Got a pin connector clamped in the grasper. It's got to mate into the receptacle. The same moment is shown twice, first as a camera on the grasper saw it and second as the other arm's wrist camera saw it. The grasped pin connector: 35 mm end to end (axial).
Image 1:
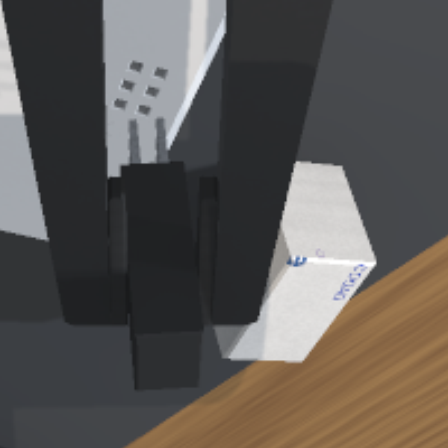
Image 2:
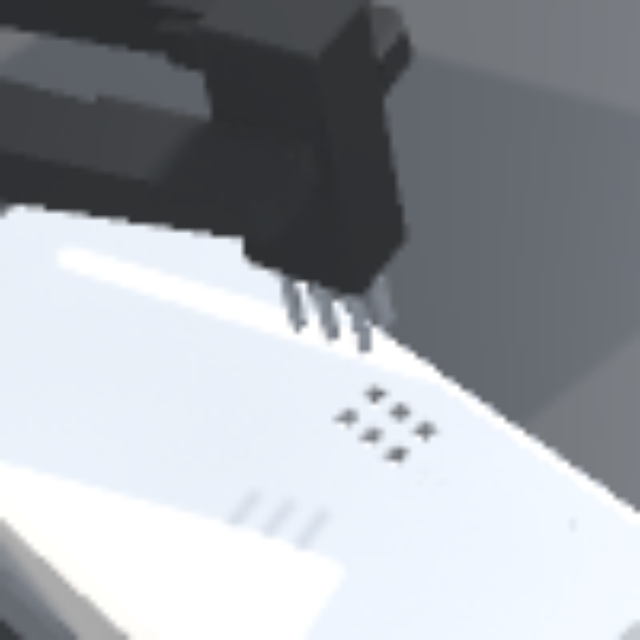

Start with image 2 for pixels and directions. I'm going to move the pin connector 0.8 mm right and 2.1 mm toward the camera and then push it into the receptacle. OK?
No. Tilt the pin connector's tail end 5° left, pivoting on its tip. Turn it 19° clockwise, as seen from its tail end. Then make that move, and slide it straight in.
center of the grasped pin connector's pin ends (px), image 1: (146, 140)
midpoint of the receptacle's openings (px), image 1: (139, 89)
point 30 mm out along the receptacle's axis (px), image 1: (138, 254)
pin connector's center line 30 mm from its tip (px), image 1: (164, 326)
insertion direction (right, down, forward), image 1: [0.01, -0.82, 0.57]
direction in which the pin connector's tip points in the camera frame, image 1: [-0.07, -0.85, 0.53]
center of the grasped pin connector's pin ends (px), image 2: (342, 325)
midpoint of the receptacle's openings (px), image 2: (384, 424)
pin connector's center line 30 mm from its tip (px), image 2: (288, 64)
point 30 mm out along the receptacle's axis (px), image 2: (308, 196)
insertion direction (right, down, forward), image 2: [0.17, 0.64, 0.75]
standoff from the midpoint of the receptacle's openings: 12.0 mm
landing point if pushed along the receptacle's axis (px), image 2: (371, 411)
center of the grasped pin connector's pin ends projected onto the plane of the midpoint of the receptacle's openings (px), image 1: (146, 77)
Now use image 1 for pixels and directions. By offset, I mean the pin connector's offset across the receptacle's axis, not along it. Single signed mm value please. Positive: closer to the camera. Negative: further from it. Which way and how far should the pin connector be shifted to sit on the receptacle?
-2.0
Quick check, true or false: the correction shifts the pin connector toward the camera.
False
